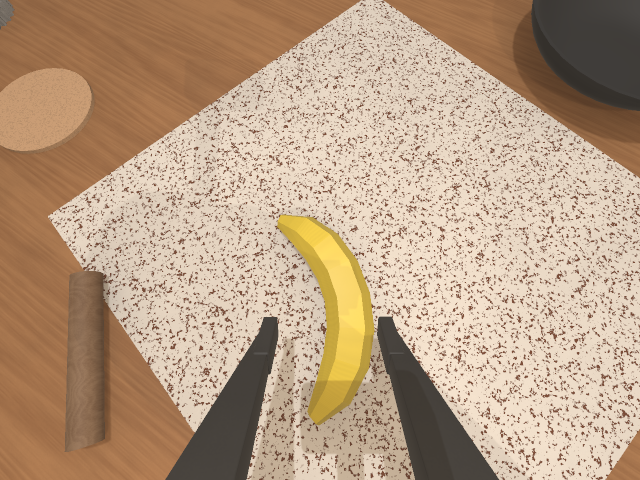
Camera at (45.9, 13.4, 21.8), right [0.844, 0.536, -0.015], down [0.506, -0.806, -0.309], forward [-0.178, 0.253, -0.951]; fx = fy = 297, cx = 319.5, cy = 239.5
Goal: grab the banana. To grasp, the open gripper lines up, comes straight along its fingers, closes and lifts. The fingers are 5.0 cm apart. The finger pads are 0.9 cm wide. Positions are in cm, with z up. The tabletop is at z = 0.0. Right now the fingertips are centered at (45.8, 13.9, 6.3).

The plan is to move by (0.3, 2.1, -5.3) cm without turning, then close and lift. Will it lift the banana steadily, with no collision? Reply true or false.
true

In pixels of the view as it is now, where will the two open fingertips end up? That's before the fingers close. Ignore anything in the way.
(310, 304) and (382, 304)
